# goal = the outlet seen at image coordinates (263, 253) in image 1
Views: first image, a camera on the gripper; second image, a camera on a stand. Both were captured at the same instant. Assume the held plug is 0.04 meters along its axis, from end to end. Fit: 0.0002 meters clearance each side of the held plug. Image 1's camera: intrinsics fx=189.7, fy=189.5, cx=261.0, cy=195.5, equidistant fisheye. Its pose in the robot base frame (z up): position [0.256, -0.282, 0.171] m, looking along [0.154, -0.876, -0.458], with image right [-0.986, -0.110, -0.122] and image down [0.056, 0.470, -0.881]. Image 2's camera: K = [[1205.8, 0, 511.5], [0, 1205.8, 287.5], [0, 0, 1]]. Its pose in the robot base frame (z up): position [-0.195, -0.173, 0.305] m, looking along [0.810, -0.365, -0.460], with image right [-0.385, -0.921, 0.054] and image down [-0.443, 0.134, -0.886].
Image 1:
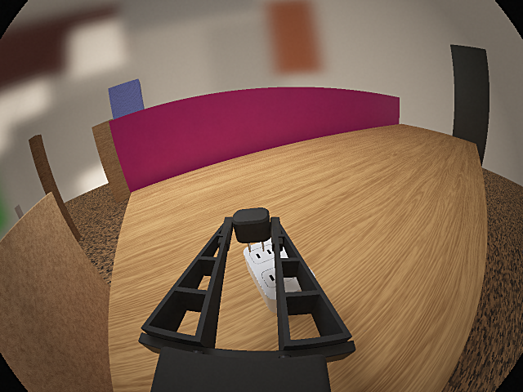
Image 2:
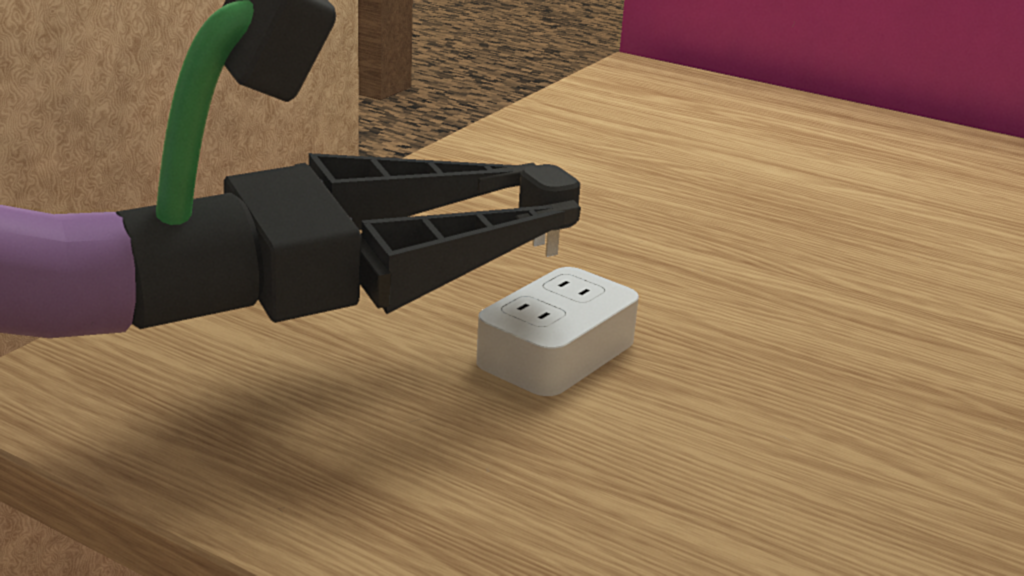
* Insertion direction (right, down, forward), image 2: [-0.05, 0.89, 0.46]
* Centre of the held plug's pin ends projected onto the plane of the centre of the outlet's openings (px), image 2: (542, 290)
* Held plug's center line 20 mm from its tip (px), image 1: (253, 233)
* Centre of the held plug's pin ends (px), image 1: (256, 249)
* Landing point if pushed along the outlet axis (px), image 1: (260, 265)
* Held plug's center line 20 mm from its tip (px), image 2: (547, 213)

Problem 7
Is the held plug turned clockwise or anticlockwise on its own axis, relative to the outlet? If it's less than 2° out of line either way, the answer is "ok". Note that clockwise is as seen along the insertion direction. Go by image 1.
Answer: Clockwise

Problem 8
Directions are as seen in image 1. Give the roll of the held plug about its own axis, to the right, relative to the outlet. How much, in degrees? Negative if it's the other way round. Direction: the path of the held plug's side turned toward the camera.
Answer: -23

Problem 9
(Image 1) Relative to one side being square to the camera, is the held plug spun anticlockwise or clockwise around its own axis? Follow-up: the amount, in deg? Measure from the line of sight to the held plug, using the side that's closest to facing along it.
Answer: 9° clockwise
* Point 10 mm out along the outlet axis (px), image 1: (262, 247)
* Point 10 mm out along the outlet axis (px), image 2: (575, 270)

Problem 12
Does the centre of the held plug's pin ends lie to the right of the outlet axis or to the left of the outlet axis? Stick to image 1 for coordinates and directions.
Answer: Left

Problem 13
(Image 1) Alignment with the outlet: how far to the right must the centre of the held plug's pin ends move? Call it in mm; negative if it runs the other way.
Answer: 5.9
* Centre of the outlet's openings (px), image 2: (573, 288)

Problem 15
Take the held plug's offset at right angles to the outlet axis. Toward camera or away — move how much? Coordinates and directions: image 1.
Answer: 15.8 mm away from the camera.
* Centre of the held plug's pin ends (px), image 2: (545, 250)

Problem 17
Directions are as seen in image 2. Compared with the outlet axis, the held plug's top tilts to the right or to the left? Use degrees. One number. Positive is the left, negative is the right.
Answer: 0
